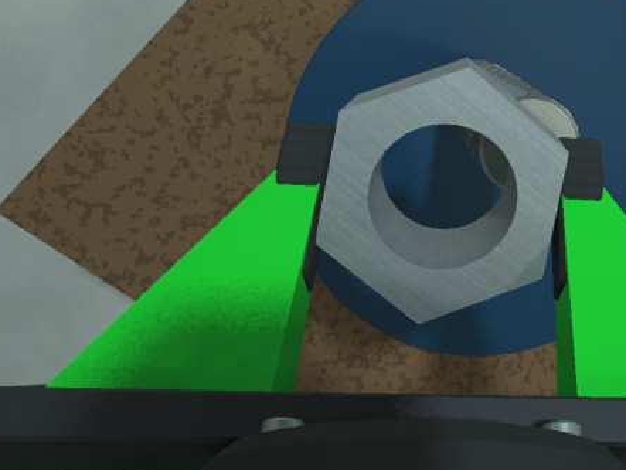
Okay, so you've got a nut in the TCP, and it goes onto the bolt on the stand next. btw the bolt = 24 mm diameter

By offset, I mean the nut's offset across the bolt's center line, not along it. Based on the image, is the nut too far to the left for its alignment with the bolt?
Yes
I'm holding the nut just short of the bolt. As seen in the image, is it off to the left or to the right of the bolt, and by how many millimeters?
To the left, 20.7 mm
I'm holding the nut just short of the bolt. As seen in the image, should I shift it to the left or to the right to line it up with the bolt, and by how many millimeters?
To the right, 20.7 mm
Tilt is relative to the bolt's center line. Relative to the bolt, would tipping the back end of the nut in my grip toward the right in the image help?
Yes
